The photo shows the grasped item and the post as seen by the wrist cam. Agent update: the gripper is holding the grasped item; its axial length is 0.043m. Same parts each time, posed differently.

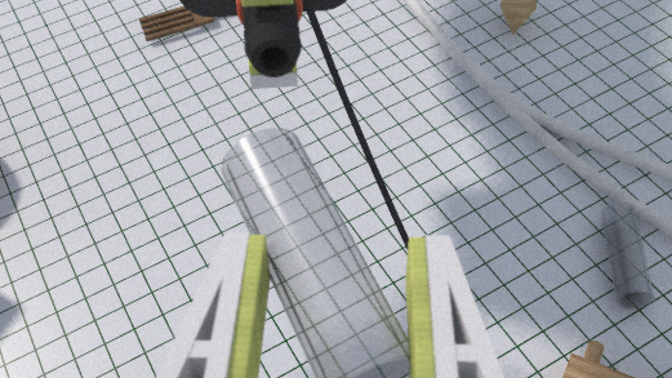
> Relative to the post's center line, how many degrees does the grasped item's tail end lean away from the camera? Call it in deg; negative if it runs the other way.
7.7

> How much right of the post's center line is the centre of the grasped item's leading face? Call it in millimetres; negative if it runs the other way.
-3.5

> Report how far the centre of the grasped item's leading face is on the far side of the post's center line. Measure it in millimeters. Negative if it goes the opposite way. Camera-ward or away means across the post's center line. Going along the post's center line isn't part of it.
-2.2

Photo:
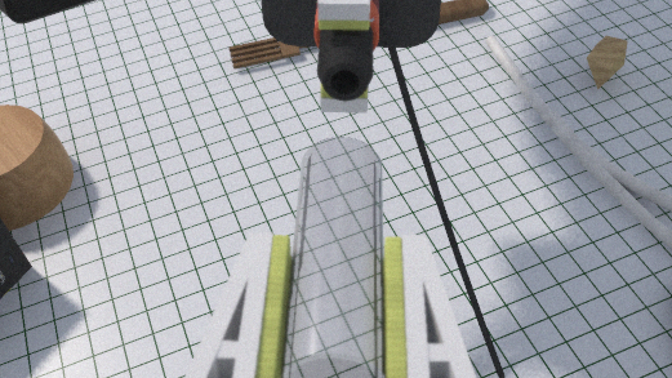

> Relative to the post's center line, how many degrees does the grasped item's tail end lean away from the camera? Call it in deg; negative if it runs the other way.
0.0

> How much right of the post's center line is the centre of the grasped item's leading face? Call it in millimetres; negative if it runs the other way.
0.0

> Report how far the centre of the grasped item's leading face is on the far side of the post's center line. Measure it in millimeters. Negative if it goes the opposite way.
0.0

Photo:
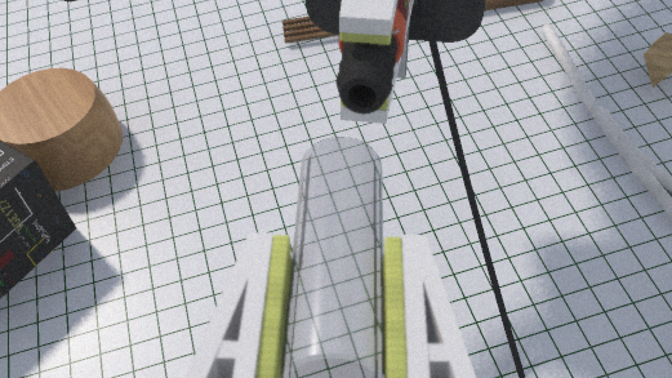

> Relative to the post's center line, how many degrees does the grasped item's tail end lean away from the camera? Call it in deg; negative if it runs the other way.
-3.6

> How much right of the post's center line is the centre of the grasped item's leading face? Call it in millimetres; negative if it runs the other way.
-1.4

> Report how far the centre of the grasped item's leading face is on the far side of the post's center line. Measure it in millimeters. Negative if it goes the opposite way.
-3.1

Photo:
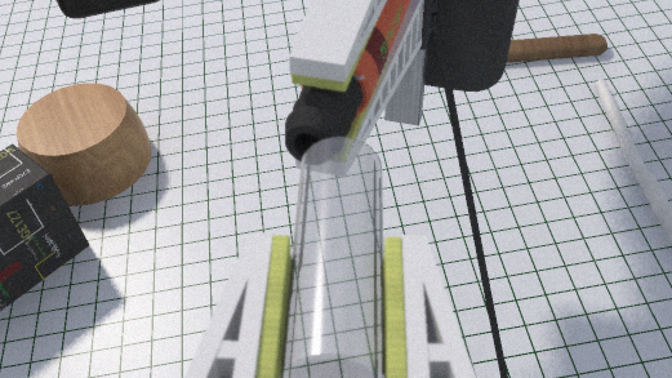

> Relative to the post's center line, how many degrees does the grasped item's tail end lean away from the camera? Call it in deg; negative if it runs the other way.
-5.0

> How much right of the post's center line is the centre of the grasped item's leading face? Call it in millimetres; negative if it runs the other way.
6.7

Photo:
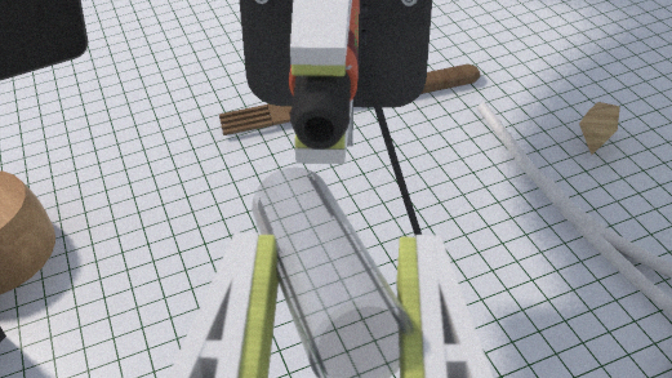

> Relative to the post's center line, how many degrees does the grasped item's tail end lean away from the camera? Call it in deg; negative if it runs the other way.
-14.4

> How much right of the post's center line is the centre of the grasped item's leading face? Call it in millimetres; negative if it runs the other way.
-3.5

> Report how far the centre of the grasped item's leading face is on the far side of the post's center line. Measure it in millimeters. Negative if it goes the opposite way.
6.8

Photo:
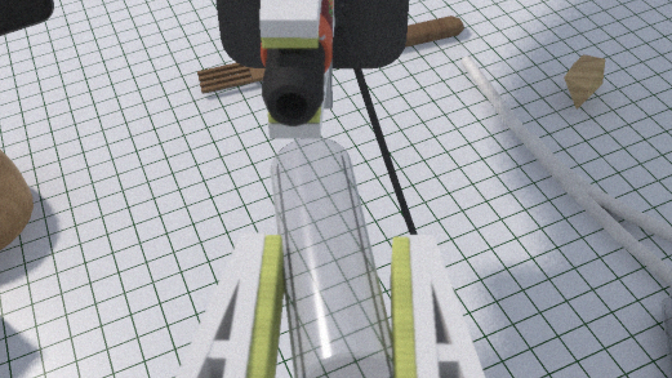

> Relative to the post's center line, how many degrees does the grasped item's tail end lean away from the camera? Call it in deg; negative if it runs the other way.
1.2

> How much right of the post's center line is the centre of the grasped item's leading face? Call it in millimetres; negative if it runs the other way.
4.0

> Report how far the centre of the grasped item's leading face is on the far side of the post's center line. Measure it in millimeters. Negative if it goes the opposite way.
4.8
